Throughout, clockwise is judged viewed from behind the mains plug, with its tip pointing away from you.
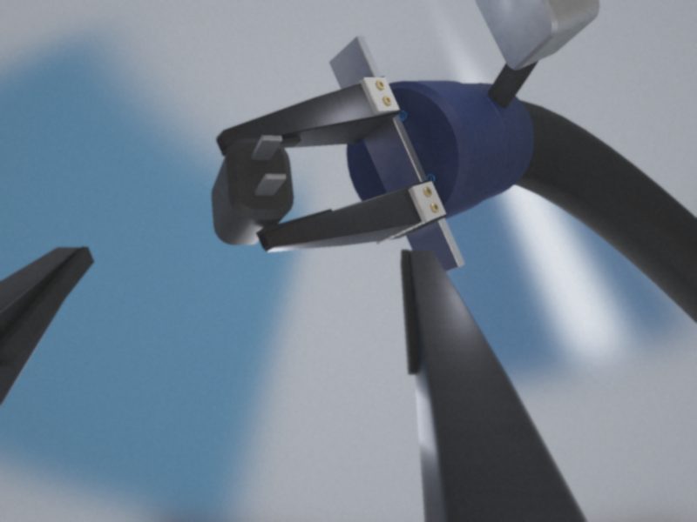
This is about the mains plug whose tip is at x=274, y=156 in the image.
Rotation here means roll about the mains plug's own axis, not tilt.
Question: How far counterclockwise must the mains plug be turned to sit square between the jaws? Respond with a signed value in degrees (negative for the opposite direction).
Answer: -18.1
